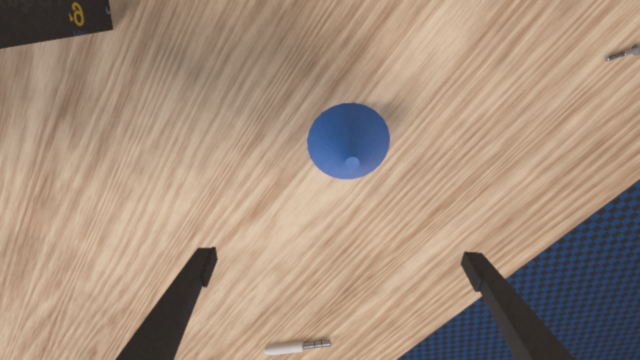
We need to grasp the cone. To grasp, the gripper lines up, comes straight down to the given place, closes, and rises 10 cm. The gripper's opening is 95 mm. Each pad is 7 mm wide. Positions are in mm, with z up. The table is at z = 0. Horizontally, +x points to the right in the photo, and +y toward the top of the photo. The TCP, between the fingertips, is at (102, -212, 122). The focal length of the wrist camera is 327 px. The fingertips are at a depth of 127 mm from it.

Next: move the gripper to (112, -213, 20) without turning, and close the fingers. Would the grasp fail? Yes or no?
Yes
